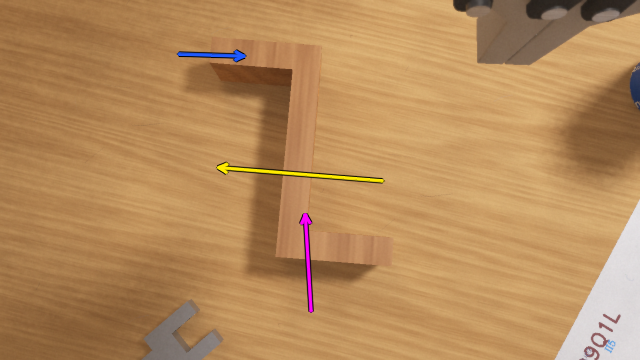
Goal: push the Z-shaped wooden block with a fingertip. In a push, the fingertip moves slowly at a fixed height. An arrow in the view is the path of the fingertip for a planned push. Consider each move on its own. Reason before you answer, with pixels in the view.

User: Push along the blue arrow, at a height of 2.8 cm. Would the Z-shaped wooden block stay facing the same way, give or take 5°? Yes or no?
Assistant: Center of mass: [300, 153]
Path: [179, 54] to [243, 56]
Looking along the push, its line passes 6.2 cm left of the center of mass.
Pushing on the left turns it clockwise.
Answer: No

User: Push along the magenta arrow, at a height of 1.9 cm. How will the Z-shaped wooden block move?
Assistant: Center of mass: [300, 153]
Path: [311, 310] to [305, 215]
Looking along the push, its line passes 0.1 cm right of the center of mass.
That leaves almost no lever to turn it.
Answer: It slides along with almost no turn.
